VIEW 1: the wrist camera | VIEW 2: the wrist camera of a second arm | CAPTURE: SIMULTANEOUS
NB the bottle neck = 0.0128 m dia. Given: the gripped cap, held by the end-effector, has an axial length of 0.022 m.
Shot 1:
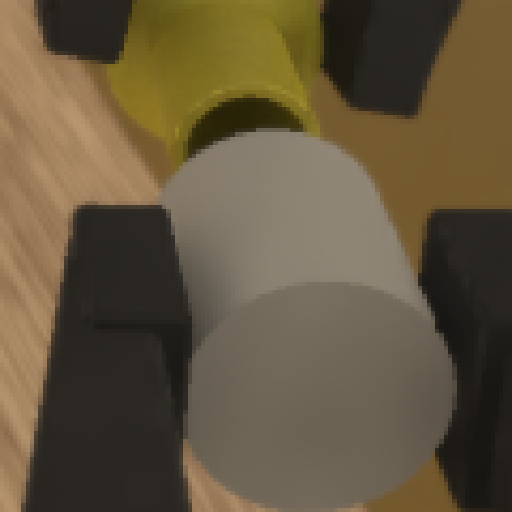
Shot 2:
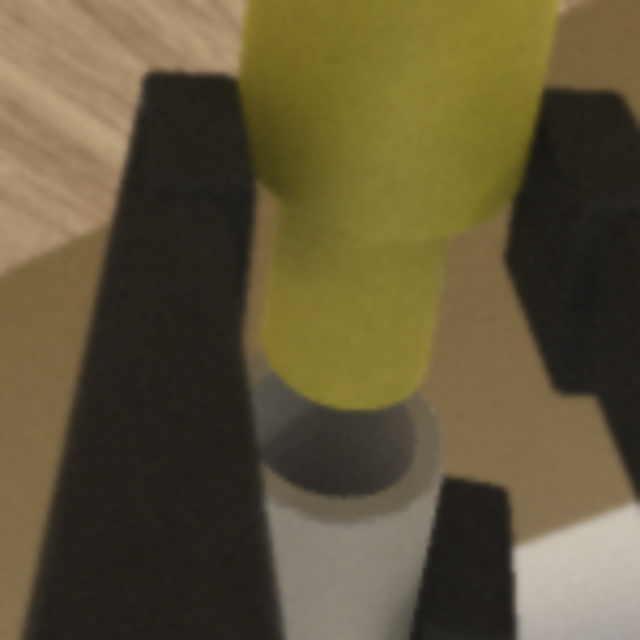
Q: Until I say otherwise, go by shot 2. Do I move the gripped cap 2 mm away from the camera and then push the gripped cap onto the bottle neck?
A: No. That move goes the wrong way. Move the gripped cap 2 mm towards the camera. Then push it straight on.
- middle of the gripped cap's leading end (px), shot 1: (265, 233)
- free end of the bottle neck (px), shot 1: (247, 152)
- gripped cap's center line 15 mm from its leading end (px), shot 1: (300, 343)
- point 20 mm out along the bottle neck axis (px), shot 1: (288, 282)
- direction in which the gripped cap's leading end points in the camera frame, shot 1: [-0.02, -0.35, 0.94]
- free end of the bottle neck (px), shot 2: (343, 347)
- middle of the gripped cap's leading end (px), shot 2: (330, 426)
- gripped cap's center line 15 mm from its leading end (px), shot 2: (309, 554)
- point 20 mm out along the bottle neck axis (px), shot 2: (314, 528)
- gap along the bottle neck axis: 10 mm
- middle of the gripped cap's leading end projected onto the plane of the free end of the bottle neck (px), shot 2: (345, 332)
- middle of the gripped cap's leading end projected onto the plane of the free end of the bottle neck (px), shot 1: (246, 170)
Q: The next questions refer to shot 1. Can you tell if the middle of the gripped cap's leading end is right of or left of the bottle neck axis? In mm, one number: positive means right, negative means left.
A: -1
